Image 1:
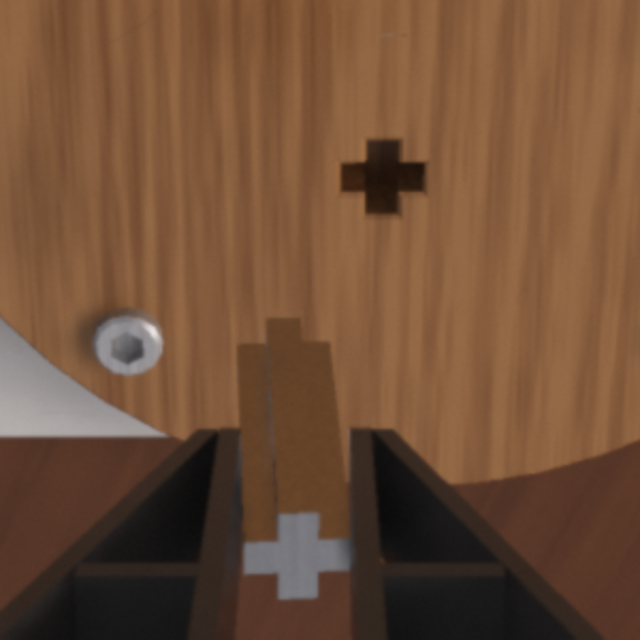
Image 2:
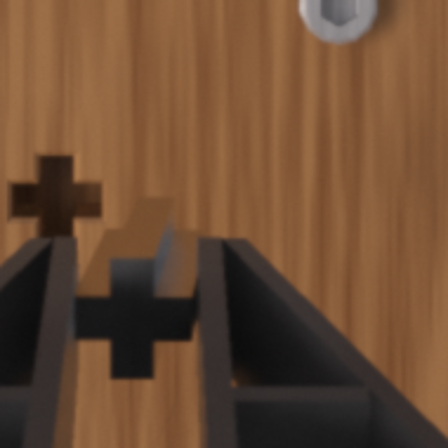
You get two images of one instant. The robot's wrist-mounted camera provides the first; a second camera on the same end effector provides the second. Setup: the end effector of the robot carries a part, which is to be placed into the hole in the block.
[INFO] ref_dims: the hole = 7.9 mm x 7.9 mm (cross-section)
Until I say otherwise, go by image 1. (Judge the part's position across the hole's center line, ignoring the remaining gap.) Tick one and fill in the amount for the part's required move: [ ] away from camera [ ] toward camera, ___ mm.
Toward camera, 2.0 mm
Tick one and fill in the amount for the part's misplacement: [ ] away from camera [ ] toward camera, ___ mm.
Away from camera, 2.0 mm
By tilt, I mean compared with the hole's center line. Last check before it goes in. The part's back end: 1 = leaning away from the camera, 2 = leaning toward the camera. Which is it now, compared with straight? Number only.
1
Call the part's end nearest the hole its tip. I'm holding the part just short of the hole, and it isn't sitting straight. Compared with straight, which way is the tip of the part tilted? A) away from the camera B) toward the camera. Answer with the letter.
B
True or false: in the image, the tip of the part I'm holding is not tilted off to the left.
False
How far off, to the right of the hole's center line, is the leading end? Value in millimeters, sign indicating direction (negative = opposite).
-8.9
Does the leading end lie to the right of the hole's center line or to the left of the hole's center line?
Left
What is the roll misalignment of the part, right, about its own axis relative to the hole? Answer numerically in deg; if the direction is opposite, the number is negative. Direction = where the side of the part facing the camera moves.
0
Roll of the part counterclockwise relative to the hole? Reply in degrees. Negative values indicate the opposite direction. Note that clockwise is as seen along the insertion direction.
0
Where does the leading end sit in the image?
(283, 356)
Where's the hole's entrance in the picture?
(382, 179)
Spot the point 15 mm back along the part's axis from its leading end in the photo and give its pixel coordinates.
(292, 474)
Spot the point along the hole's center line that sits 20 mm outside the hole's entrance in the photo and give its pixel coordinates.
(389, 289)
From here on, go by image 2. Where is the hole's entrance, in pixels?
(56, 201)
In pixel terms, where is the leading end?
(156, 248)
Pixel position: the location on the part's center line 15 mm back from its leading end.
(142, 289)
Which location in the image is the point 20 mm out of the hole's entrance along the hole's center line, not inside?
(43, 254)
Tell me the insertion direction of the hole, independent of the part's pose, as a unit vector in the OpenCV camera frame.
[0.00, 0.00, 1.00]
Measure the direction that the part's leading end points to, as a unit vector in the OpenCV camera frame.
[0.06, 0.04, 1.00]
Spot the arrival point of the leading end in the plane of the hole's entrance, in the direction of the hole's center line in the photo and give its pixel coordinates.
(158, 177)
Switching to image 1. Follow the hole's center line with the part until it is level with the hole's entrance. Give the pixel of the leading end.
(288, 199)
